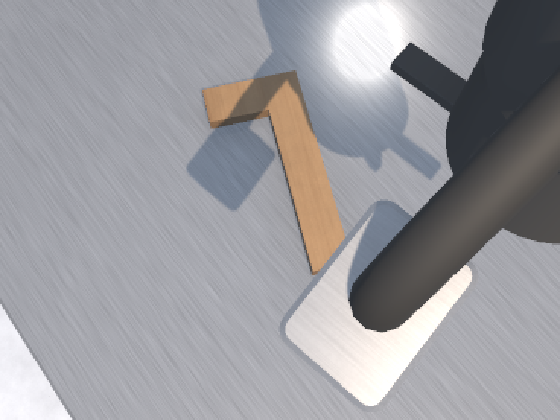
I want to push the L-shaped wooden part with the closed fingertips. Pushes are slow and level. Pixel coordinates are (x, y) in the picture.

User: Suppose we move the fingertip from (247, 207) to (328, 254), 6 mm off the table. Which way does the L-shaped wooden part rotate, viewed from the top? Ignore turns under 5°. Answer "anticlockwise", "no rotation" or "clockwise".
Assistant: anticlockwise
